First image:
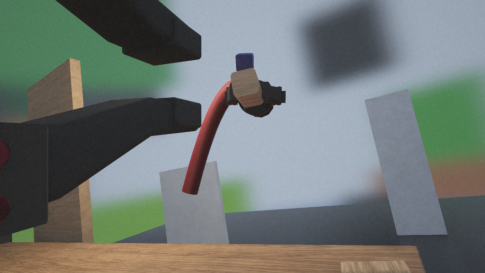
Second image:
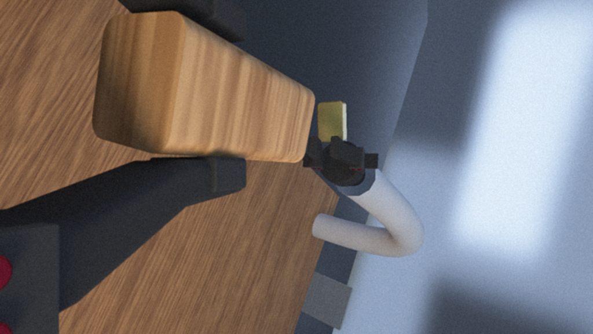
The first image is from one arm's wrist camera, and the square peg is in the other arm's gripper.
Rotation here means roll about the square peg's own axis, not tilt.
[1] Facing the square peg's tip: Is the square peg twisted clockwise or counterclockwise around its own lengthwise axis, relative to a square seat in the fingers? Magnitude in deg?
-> 12 degrees counterclockwise
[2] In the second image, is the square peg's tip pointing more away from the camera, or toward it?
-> away
